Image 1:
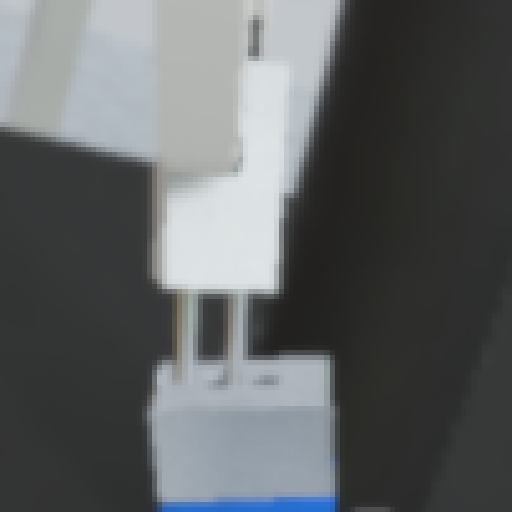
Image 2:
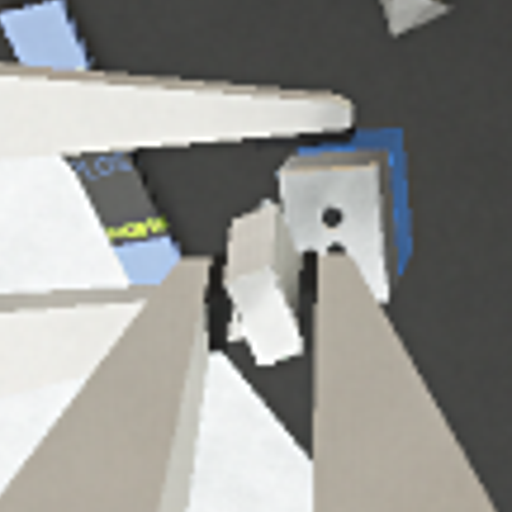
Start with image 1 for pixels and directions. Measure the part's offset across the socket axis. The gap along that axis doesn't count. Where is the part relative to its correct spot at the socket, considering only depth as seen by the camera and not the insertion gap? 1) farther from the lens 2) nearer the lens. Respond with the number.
2

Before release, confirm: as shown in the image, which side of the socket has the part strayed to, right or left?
Left

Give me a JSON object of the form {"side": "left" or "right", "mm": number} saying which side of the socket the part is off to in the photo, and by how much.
{"side": "left", "mm": 3.4}

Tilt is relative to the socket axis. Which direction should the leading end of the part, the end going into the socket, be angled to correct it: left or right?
right

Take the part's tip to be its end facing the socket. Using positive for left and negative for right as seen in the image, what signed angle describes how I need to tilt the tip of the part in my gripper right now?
-7.4°

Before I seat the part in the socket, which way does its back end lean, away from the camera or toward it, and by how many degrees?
Away from the camera, by 8.7 degrees.

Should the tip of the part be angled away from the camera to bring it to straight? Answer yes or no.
yes

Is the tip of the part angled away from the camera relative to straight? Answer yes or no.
no
